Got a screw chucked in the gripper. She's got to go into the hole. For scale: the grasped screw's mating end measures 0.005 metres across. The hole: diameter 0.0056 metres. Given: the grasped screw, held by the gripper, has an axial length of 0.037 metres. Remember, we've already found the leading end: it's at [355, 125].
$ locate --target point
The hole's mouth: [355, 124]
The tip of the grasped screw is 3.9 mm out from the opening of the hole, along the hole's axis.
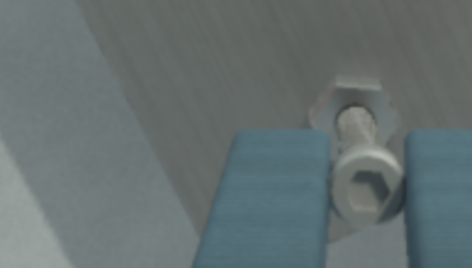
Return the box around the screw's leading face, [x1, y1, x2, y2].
[336, 106, 373, 143]
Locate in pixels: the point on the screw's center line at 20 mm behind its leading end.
[361, 155]
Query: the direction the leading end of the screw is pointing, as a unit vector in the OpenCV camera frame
[-0.04, -0.06, 1.00]
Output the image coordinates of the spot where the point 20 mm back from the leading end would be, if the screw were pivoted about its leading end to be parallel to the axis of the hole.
[360, 180]
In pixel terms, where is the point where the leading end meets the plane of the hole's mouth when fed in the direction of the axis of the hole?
[354, 116]
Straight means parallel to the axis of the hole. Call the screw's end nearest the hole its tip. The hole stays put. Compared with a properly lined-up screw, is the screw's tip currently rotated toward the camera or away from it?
The tip is rotated 8° away from the camera.
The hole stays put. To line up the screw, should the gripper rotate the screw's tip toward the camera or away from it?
Rotate the tip 8° toward the camera.
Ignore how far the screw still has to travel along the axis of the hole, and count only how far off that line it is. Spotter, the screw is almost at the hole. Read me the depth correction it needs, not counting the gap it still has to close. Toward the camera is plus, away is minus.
-1.1 mm
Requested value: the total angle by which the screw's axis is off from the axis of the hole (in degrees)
8
